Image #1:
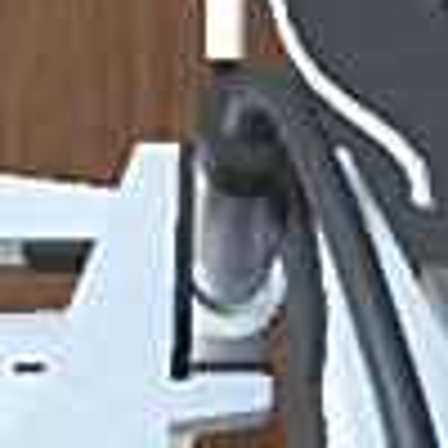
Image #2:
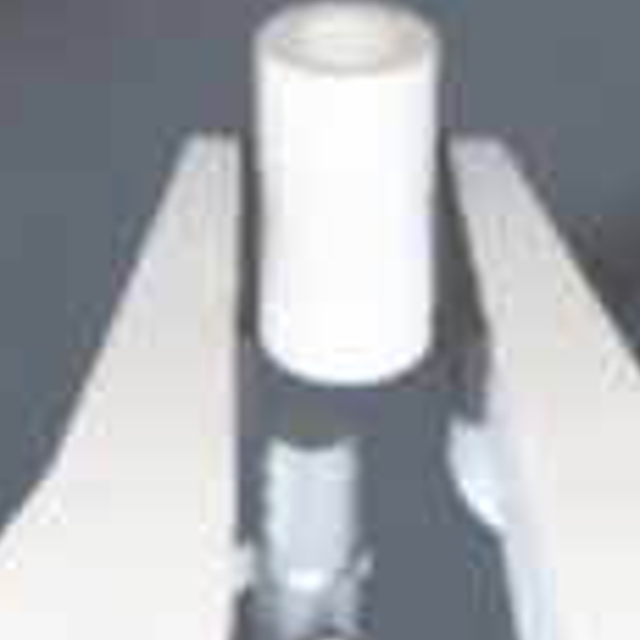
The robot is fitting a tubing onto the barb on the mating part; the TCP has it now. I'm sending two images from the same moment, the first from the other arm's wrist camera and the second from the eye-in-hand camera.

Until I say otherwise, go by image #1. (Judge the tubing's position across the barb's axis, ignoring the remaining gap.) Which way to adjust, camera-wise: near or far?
Near.
